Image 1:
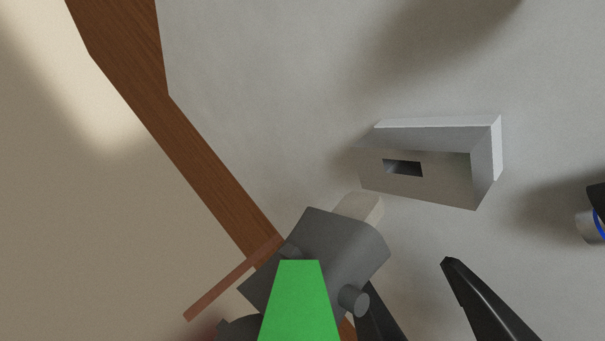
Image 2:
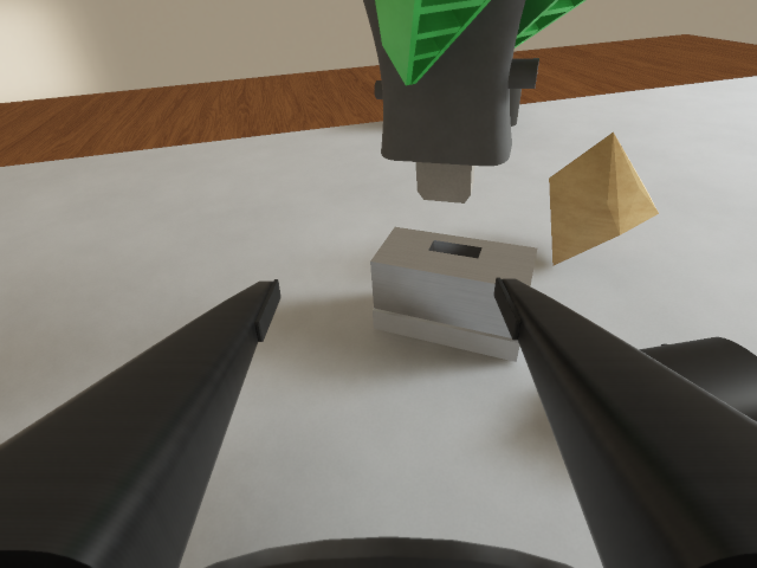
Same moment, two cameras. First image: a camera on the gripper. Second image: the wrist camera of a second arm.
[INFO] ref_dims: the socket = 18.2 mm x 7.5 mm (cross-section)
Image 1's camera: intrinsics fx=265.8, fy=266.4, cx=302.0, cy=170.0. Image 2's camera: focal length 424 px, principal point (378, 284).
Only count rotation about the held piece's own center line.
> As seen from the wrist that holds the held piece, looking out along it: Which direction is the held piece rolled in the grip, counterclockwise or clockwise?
Counterclockwise

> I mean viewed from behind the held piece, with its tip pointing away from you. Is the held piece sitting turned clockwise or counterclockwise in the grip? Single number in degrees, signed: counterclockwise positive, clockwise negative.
32

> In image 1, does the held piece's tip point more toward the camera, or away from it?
Away

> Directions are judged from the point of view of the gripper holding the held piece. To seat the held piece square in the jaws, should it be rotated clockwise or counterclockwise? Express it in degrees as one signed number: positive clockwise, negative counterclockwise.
32
